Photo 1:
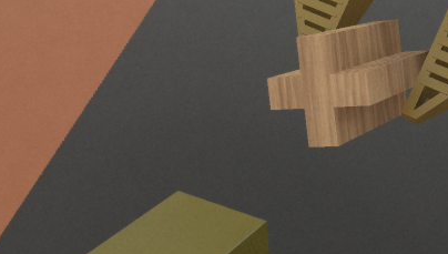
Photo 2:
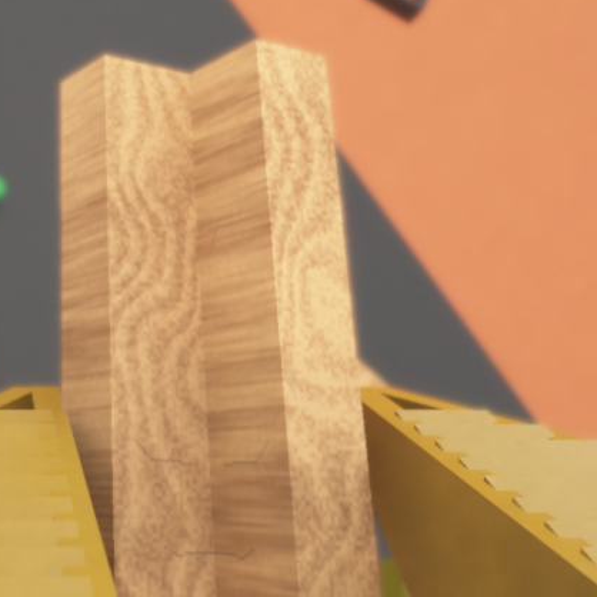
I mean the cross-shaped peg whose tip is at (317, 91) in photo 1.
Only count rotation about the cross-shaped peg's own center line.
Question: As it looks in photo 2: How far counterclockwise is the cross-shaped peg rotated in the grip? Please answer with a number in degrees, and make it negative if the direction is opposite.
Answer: -26
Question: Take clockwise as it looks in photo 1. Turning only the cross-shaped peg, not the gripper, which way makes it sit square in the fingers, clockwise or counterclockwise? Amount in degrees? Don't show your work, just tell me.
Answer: Clockwise, 26°
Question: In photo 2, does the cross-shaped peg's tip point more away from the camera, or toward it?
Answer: Away
